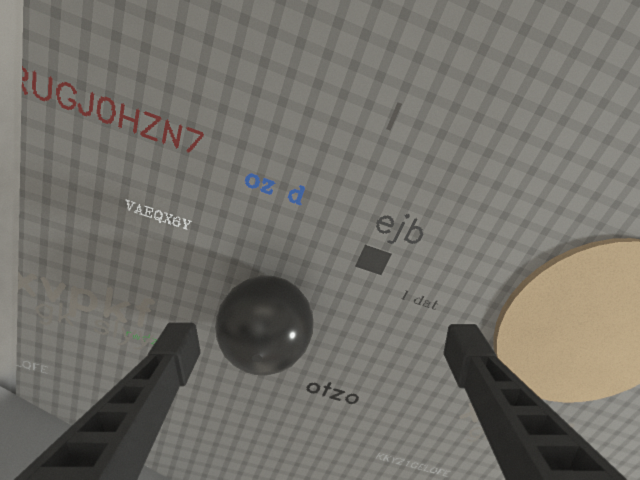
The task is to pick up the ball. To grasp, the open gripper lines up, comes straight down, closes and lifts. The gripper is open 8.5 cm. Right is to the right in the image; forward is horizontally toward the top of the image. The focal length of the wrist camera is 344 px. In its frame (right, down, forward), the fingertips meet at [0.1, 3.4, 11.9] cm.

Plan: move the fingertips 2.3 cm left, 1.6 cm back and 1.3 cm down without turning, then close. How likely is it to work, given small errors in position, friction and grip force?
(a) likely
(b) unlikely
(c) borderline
b

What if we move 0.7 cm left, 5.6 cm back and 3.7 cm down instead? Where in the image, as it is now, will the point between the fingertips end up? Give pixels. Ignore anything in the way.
[307, 379]

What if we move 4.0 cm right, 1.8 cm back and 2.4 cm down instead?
[415, 336]

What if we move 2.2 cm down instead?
[321, 303]

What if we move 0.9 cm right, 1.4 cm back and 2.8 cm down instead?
[343, 321]

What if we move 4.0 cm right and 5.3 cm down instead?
[404, 267]

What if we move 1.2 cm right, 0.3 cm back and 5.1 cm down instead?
[345, 274]

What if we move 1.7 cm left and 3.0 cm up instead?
[259, 415]
